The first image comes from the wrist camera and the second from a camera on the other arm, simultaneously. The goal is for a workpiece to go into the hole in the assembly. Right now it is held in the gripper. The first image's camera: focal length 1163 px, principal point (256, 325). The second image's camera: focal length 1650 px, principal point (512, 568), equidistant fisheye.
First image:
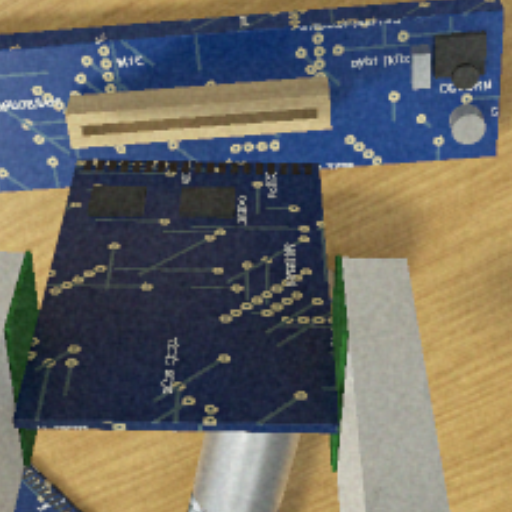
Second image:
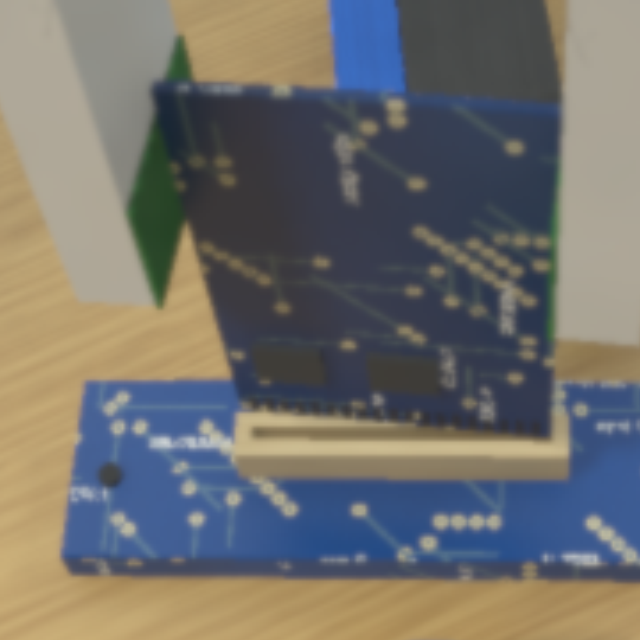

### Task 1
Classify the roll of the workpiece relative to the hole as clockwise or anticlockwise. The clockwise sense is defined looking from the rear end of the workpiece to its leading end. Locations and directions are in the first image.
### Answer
Clockwise

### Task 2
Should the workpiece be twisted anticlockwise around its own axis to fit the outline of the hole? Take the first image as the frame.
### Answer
Yes

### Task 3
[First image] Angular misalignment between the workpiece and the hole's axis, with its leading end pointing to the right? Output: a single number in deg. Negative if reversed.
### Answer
0.6

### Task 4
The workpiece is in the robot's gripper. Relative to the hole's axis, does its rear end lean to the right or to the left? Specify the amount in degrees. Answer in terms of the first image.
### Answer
0.6° left

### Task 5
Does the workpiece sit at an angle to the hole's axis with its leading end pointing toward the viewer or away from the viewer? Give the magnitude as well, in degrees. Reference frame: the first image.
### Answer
0.0°

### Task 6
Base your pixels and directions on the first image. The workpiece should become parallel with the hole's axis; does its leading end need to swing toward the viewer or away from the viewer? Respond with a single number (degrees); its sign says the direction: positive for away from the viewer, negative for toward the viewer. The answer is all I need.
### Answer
0.0

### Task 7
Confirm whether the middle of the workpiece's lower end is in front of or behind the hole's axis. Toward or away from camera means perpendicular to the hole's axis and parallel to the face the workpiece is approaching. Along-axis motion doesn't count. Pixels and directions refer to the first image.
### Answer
Behind

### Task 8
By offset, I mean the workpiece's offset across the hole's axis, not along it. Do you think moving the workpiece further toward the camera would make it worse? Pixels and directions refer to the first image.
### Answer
No
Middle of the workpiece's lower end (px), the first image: (198, 164)
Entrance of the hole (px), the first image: (198, 122)
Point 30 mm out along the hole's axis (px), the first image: (192, 218)
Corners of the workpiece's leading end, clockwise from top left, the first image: (78, 158), (318, 162), (318, 171), (78, 166)
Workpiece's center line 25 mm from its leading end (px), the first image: (191, 250)
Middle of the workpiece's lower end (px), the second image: (395, 419)
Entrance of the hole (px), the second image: (401, 433)
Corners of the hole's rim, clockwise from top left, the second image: (251, 426), (552, 428), (552, 442), (250, 439)
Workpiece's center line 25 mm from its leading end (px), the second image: (381, 312)
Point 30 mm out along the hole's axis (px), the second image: (387, 311)
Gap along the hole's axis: 9.3 mm
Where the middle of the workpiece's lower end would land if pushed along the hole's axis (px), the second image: (399, 453)
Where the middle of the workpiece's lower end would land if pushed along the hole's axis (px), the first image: (200, 137)
